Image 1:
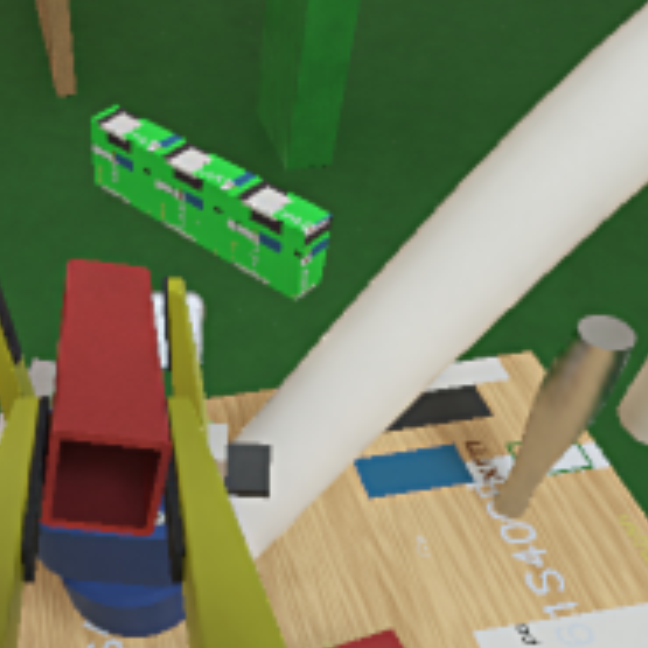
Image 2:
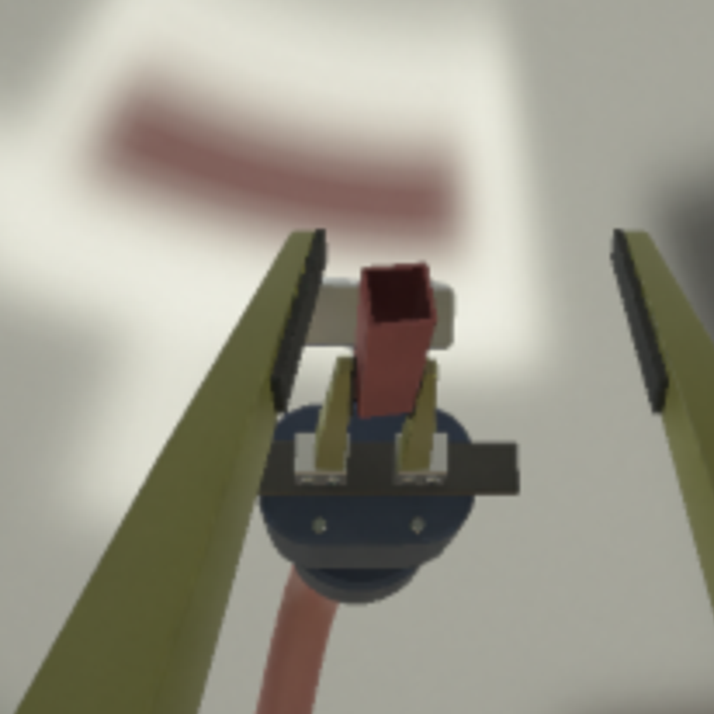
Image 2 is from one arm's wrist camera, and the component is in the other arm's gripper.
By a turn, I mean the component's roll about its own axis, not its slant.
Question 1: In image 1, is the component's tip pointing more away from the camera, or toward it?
away
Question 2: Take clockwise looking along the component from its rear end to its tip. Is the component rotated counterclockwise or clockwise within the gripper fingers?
clockwise
